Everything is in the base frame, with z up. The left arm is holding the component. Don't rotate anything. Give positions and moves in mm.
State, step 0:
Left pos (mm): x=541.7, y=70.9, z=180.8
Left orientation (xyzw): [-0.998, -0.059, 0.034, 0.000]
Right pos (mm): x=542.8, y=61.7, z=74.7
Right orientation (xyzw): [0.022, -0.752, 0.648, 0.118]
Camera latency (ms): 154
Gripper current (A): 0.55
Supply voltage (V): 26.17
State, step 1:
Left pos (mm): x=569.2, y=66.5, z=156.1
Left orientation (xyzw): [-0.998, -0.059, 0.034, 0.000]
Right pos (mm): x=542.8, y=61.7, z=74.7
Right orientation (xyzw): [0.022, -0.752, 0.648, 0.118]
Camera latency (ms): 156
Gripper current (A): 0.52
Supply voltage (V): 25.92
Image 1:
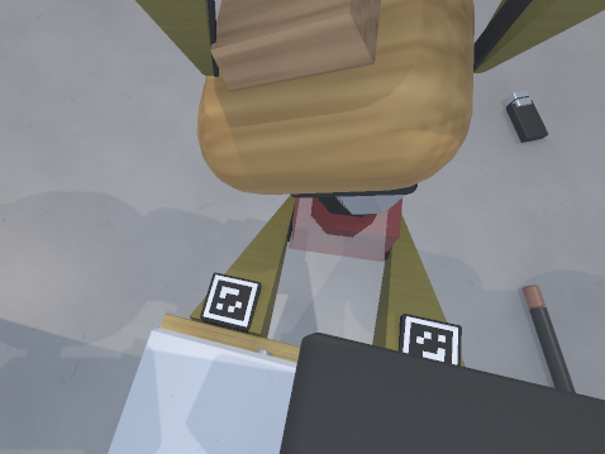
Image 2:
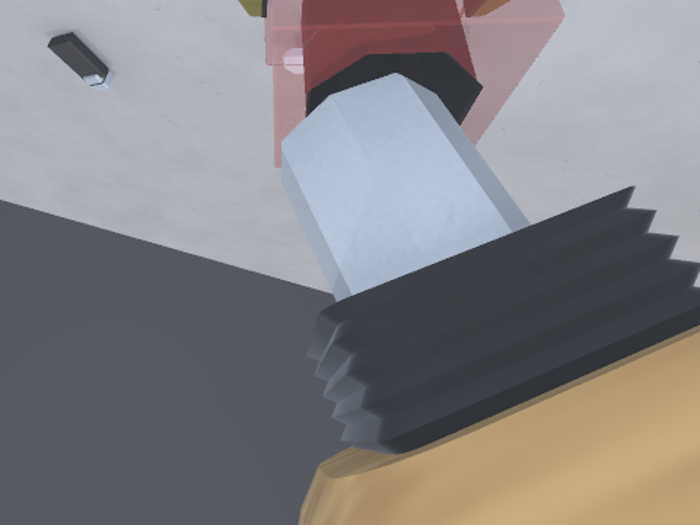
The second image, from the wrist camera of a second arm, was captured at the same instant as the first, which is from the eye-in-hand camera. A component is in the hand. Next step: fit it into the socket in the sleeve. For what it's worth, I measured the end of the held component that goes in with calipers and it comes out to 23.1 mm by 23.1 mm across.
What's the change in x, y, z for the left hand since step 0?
x=27.5, y=-4.4, z=-24.7

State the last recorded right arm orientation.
[0.022, -0.752, 0.648, 0.118]

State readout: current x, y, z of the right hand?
x=542.8, y=61.7, z=74.7

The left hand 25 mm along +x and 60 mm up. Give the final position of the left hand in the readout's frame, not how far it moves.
x=594.2, y=66.5, z=216.1
